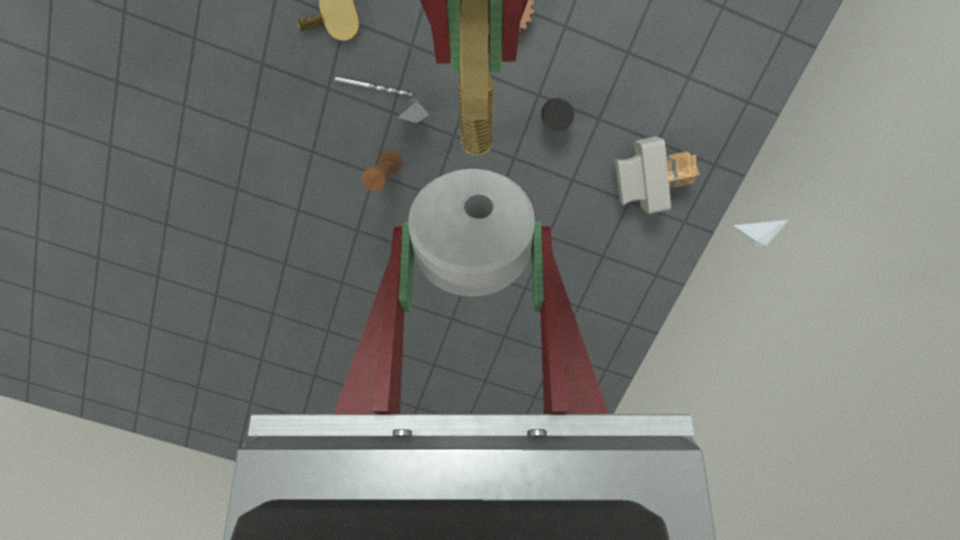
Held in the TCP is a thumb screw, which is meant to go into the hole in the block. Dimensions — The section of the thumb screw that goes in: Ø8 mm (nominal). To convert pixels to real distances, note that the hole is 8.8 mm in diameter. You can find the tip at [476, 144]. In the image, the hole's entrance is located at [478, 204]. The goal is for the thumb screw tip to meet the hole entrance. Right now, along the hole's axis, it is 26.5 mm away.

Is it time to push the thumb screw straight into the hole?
Yes. It's lined up and straight, so push it straight in.

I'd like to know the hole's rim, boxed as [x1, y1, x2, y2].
[464, 193, 493, 217]

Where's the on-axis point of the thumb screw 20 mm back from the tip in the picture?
[476, 81]

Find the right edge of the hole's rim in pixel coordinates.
[493, 204]

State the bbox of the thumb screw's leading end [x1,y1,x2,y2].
[461, 132, 491, 155]

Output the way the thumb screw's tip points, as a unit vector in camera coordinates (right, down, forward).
[0.00, 0.48, 0.88]

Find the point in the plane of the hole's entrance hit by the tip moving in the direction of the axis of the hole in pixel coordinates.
[478, 205]
